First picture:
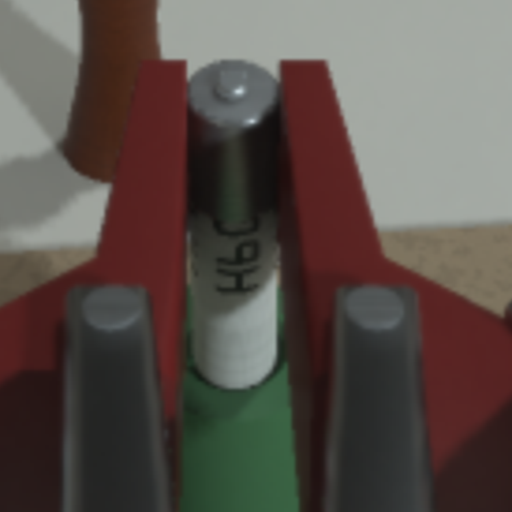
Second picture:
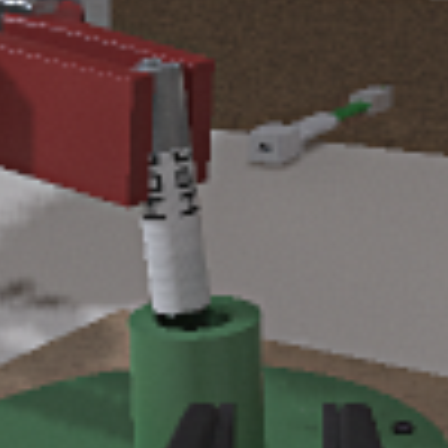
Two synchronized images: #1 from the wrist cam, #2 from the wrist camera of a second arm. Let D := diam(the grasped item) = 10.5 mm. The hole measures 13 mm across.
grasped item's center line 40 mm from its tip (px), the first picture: [232, 116]
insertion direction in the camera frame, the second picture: [0.02, 0.98, 0.19]
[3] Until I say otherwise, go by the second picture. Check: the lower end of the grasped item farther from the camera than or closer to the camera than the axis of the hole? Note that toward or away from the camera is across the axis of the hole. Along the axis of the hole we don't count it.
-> farther
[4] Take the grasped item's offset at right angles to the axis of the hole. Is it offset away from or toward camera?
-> Away
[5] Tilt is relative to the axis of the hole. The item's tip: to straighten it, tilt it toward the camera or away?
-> Away, by 5°.
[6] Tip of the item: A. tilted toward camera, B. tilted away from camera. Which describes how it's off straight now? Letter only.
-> A
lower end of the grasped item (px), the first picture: [234, 353]
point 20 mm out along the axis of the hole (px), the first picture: [232, 219]
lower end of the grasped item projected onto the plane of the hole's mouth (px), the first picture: [234, 360]
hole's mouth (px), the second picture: [195, 316]
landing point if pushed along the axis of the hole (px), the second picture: [182, 313]
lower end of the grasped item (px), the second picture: [182, 307]
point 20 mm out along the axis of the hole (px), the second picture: [190, 208]
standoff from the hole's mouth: 1.2 mm
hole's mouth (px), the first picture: [233, 343]
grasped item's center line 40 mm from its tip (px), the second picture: [154, 88]
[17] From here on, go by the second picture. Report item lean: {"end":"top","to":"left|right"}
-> {"end":"top","to":"left"}
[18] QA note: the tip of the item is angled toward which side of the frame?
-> Right
